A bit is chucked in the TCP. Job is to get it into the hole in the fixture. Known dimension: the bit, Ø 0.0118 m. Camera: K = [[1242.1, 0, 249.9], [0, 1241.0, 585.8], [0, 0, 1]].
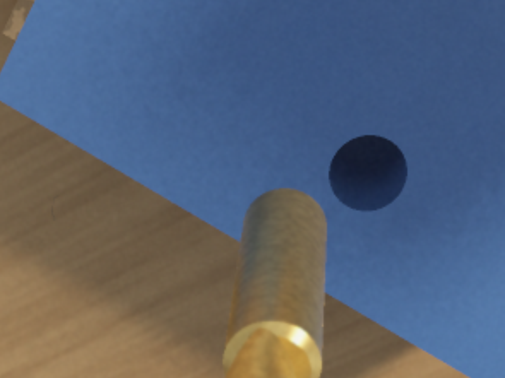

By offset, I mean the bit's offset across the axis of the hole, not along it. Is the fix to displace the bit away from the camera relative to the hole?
Yes

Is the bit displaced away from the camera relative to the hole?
No

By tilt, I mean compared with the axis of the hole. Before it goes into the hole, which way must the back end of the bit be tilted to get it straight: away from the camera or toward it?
The back end must be tilted 2° toward the camera.

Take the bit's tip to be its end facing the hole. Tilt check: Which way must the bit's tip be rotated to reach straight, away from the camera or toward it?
The tip must be rotated 2° away from the camera.

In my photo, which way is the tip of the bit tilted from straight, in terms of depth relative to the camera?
Toward the camera

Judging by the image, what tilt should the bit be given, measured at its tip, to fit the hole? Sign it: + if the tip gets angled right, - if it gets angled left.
-3°

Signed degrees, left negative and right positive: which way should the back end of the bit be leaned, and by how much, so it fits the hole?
+3°

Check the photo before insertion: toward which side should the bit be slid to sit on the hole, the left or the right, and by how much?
The right, 13.2 mm

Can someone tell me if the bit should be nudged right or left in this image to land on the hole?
It should be nudged right.
